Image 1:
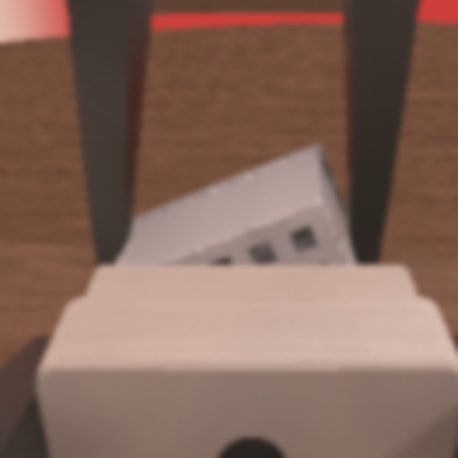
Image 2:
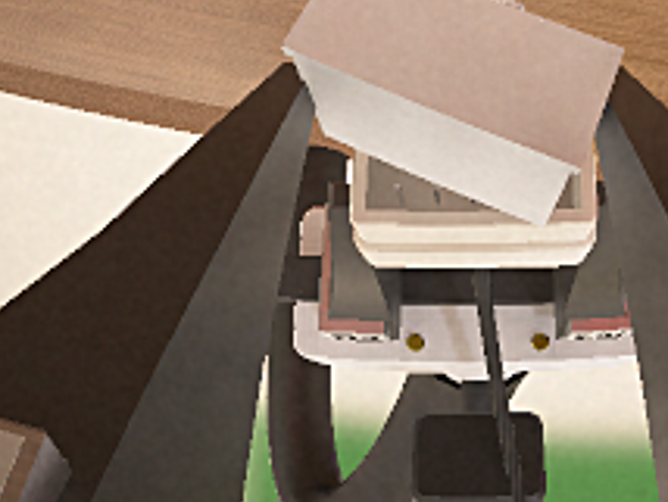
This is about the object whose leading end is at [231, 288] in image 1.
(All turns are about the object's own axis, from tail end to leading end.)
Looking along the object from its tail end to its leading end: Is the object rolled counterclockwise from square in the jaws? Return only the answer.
no
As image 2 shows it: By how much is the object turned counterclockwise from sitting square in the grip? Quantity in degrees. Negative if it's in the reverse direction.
-23
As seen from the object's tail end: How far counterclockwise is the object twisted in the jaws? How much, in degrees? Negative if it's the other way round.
-23
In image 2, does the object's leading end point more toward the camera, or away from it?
away
